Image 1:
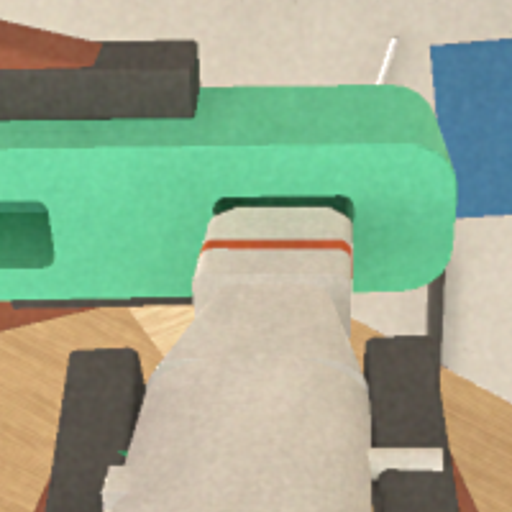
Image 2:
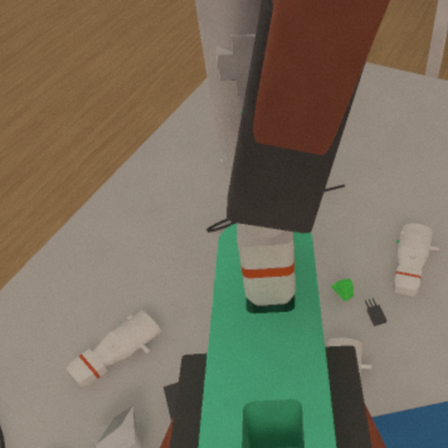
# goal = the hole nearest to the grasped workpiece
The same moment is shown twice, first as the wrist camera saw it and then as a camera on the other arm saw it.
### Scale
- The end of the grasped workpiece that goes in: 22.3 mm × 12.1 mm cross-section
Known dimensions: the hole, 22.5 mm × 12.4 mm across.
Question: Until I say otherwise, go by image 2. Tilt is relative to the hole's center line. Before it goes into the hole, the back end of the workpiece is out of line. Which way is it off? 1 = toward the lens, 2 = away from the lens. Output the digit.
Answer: 1
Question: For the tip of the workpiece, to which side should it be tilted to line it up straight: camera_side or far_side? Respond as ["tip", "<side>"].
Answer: ["tip", "camera_side"]
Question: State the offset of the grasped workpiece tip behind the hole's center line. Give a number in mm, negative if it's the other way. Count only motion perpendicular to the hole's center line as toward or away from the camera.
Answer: 0
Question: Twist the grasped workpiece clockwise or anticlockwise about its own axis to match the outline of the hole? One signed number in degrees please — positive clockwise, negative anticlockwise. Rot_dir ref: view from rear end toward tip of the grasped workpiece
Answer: 1
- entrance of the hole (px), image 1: (284, 230)
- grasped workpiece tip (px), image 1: (283, 233)
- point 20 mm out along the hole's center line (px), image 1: (285, 296)
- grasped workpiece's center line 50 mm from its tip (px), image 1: (253, 434)
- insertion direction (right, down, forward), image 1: [-0.05, -0.50, 0.86]
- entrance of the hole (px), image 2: (270, 282)
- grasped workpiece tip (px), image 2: (270, 279)
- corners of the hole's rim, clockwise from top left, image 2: (247, 255), (292, 253), (295, 311), (245, 314)
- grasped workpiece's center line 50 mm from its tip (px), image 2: (253, 99)
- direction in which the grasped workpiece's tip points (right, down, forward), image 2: [0.01, 0.65, 0.76]
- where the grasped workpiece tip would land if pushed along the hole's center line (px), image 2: (270, 282)
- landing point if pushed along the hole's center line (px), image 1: (283, 230)
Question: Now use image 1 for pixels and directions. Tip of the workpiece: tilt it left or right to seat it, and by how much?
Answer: Left by 5°
